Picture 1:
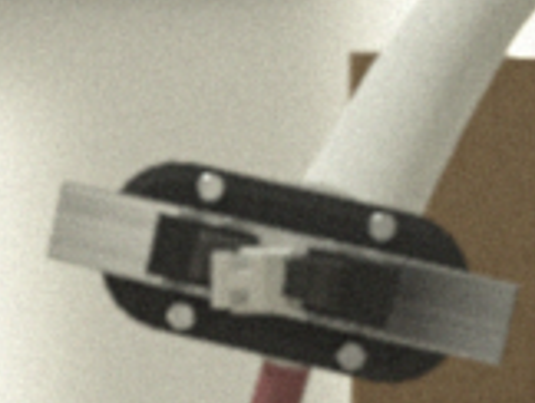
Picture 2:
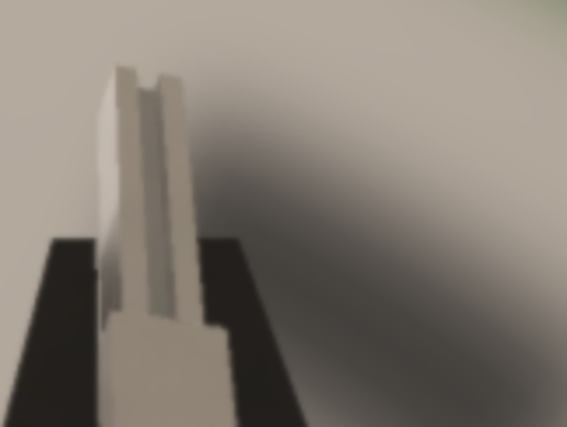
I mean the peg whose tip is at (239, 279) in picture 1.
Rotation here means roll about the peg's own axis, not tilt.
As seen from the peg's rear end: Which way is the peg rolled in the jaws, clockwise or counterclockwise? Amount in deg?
14 degrees clockwise
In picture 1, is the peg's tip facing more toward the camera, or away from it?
Toward
